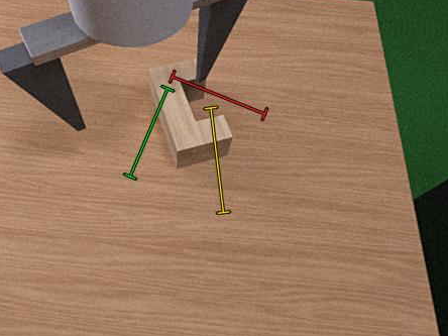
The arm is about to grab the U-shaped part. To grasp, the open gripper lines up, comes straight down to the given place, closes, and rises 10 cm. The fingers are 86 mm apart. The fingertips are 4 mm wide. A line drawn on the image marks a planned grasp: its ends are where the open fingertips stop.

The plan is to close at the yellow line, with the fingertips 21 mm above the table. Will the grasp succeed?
Yes
